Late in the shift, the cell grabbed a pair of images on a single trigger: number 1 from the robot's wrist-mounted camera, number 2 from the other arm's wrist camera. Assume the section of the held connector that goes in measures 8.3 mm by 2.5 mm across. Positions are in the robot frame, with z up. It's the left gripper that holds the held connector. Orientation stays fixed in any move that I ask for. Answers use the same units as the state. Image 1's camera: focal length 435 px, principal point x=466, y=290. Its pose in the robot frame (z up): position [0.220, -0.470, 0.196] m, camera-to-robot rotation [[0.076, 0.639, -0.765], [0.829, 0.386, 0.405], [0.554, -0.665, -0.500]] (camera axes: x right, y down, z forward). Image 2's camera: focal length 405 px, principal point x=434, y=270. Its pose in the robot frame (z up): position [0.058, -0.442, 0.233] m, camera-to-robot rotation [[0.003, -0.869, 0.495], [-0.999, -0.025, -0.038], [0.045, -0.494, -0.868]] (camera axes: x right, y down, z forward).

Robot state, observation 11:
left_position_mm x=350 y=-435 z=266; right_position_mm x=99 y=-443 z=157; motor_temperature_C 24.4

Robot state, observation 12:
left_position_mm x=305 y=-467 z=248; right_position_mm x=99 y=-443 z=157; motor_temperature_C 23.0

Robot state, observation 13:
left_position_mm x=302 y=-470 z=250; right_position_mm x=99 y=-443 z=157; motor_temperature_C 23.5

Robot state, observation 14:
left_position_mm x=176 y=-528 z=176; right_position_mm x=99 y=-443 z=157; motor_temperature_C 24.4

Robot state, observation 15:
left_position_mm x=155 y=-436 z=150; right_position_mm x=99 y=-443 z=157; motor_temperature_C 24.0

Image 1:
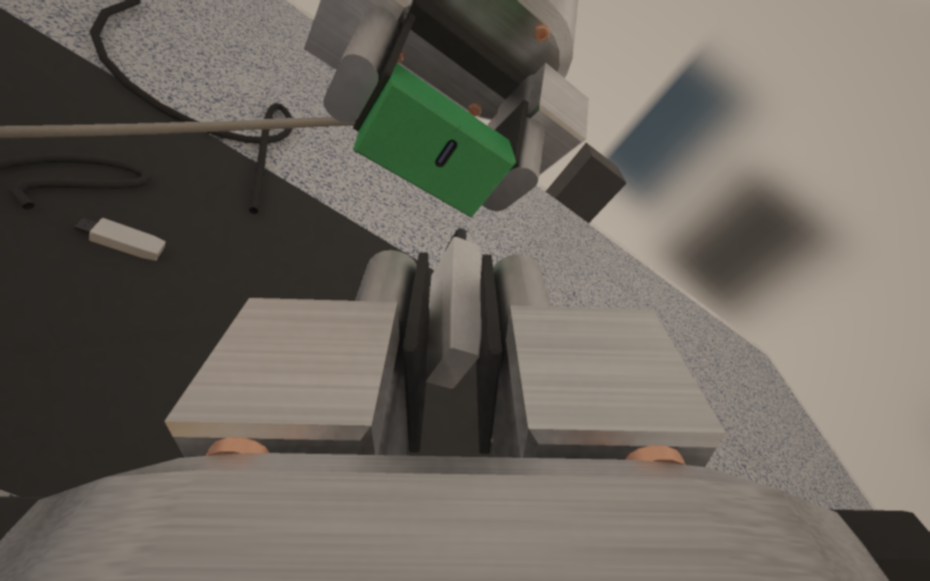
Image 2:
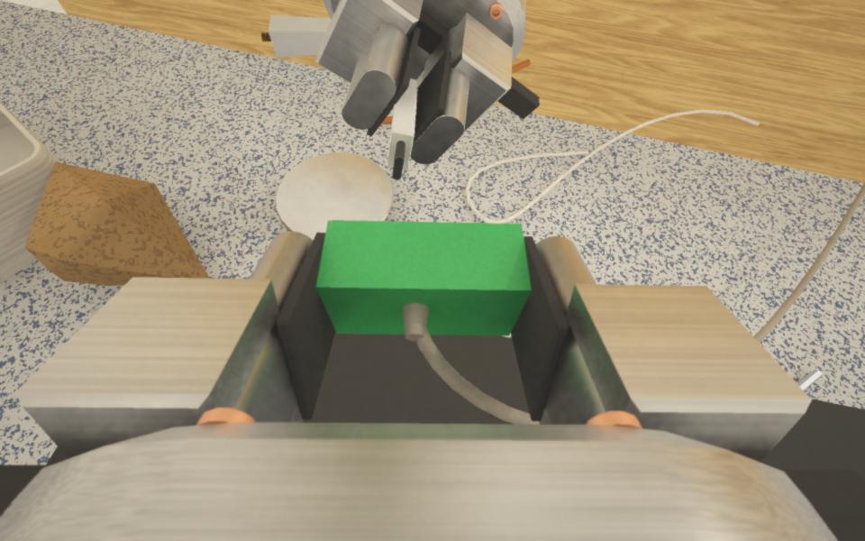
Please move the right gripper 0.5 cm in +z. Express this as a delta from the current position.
x=0 y=0 z=5

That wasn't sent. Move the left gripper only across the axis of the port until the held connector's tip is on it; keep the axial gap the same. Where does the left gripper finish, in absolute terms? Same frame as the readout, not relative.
x=155 y=-442 z=156
